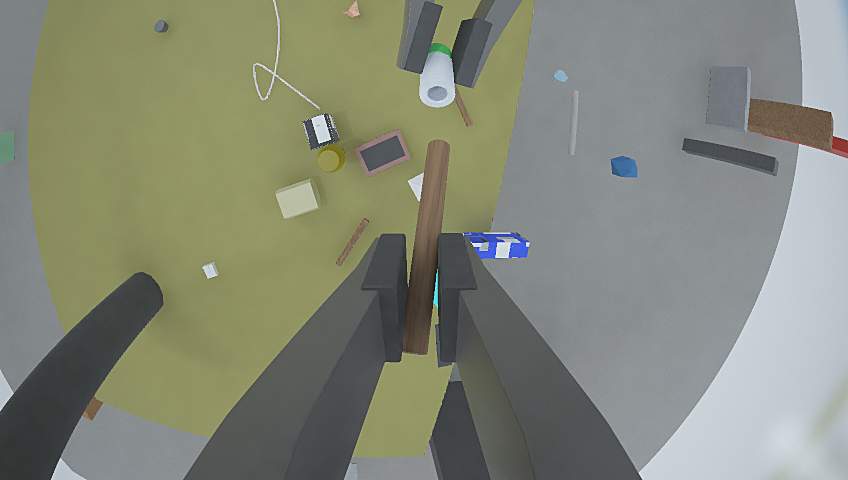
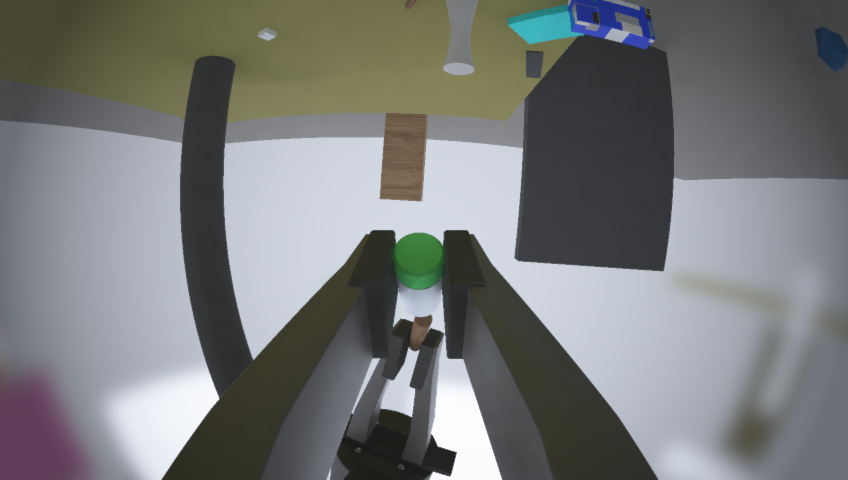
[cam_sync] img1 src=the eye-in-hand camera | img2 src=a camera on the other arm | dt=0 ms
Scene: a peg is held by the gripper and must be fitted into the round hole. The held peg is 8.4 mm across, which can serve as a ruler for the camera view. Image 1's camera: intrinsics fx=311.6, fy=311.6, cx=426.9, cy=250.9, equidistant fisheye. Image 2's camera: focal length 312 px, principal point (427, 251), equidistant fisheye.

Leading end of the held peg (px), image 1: (439, 145)
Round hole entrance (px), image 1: (437, 94)
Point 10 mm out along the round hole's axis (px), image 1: (437, 110)
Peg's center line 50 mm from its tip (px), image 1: (423, 275)
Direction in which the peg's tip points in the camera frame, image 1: [0.12, -0.95, 0.29]
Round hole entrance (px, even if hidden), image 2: (420, 298)
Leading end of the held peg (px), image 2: (423, 318)
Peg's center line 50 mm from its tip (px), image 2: (417, 338)
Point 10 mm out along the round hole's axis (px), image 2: (421, 308)
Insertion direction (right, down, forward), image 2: [0.00, -0.54, -0.84]
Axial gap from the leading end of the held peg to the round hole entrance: 28 mm
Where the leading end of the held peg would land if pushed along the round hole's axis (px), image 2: (422, 293)
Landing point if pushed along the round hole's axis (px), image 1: (437, 98)

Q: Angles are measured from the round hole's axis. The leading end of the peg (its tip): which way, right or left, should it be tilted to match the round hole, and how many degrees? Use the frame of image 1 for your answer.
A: Left, 7°

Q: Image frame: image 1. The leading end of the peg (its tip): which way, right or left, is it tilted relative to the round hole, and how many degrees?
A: Right, 7°

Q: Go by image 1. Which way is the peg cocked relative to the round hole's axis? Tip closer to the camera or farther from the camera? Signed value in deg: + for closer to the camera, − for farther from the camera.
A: 3

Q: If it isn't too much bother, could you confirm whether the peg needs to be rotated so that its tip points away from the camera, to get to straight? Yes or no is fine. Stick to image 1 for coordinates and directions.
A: Yes

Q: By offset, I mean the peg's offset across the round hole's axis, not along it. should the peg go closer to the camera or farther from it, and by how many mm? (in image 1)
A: closer to the camera, 2 mm

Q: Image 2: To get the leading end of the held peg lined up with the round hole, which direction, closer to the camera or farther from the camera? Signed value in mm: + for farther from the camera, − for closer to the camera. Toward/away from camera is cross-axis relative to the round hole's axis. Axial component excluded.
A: -2

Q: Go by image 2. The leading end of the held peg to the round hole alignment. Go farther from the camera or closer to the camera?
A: Closer

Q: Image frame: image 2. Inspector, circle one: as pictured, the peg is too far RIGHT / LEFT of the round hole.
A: Right

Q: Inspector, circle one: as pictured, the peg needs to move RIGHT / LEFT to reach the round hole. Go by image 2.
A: Left
